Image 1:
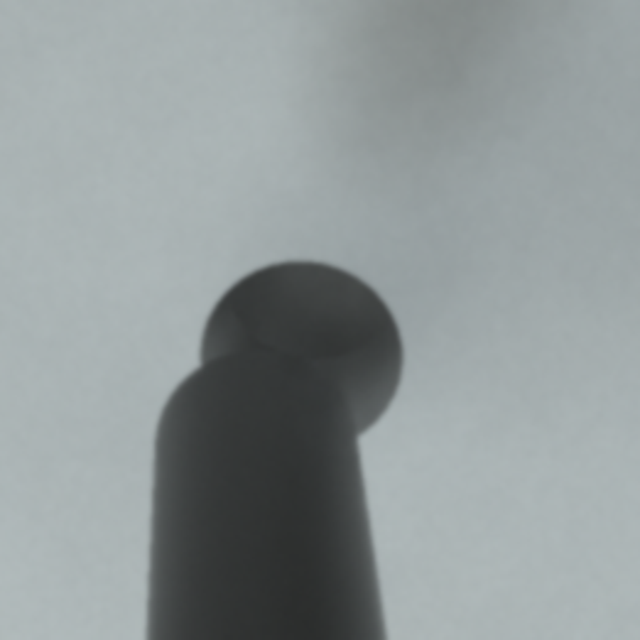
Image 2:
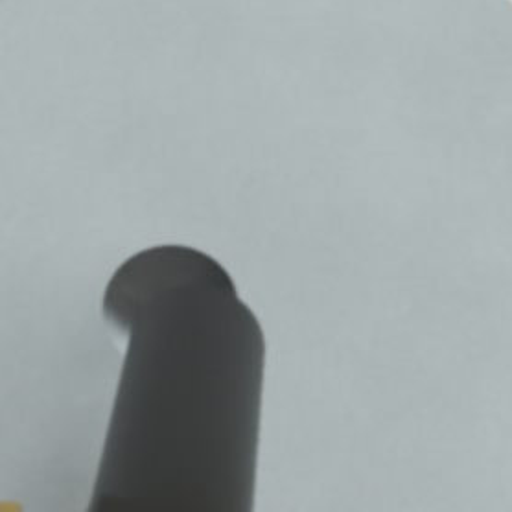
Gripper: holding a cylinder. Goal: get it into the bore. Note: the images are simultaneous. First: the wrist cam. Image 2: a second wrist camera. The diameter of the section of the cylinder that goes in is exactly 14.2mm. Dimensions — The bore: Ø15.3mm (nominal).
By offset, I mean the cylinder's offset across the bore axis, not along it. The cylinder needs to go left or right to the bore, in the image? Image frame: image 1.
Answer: Right
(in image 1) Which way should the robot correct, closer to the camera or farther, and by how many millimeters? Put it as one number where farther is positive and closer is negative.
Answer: -2 mm
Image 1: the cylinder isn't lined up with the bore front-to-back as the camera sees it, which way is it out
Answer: back, away from the camera
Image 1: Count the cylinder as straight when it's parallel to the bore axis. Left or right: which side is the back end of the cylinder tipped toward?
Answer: Right
